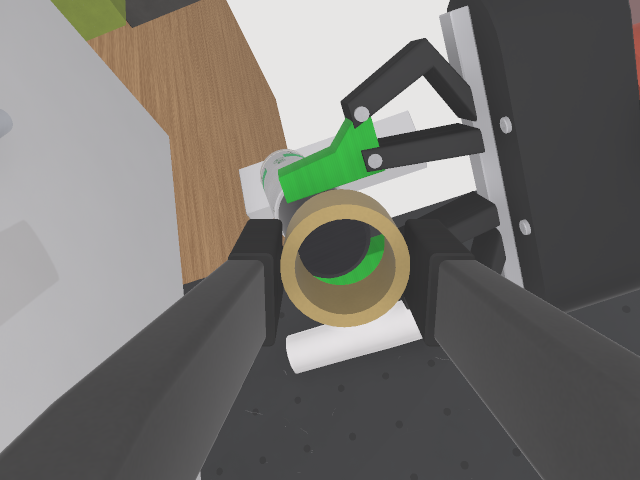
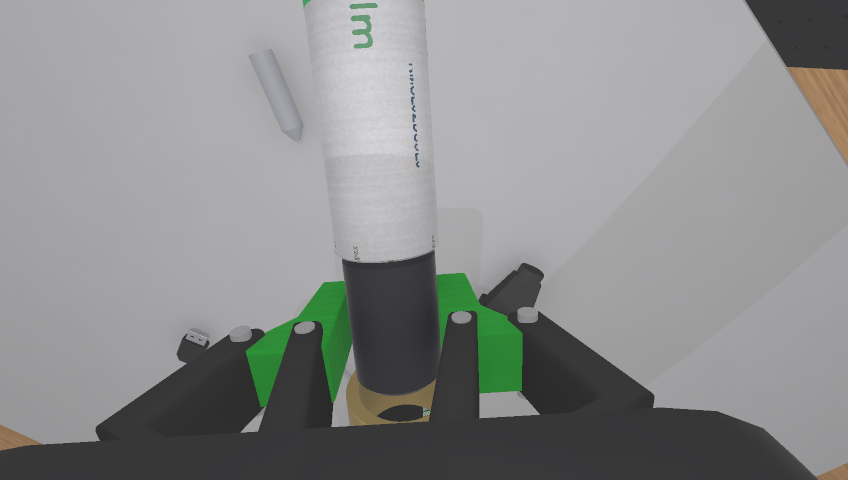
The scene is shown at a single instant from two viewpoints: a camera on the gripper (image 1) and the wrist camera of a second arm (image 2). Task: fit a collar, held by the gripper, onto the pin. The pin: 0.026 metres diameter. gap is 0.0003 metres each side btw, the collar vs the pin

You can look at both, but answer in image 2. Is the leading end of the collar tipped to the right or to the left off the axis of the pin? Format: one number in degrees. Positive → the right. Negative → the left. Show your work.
Leading end at (403, 385)
10 mm back along its center line: (404, 410)
If it were straight, that would be at (406, 413)
The difference has a component of 1.3 px to the left
At about 3.25 px/mm, that's 1.3 / 3.25 = 0.4 mm
Its back end leans asin(0.4 / 10) = 2° that way, so its leading end points to the right
Final answer: 2
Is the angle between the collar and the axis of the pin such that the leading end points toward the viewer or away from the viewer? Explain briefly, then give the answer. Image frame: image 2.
Leading end at (403, 385)
10 mm back along its center line: (404, 410)
If it were straight, that would be at (406, 413)
The difference has a component of 3.5 px away from the viewer
At about 2.17 px/mm, that's 3.5 / 2.17 = 1.6 mm
Its back end leans asin(1.6 / 10) = 9° that way, so its leading end points toward the viewer
Final answer: Toward
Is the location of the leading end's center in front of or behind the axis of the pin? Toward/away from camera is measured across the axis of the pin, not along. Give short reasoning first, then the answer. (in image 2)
Image 2: leading end at (403, 385), pin at (400, 373)
Image 1: leading end at (341, 244), pin at (331, 241)
Let g be the gap along the axis, d the offset away from image 2's camera, and s the offset to the right in image 2
s ≈ 0.7 mm
In image 2 it looks 3.6 mm out along the axis: 0.84 g - 0.54 d = 3.6
In image 1 it looks 1.8 mm across the axis (right is positive): -0.93 d - 0.38 s = 1.8
Solving: g = 2.9 mm, d = -2.2 mm
Final answer: In front
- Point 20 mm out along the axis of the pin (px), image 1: (346, 262)
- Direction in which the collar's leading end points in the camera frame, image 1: [0.00, -0.27, 0.96]
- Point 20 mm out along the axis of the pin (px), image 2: (405, 428)
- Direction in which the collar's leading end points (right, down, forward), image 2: [-0.01, -0.92, -0.40]
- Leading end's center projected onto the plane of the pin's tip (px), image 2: (402, 376)
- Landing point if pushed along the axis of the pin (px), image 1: (339, 241)
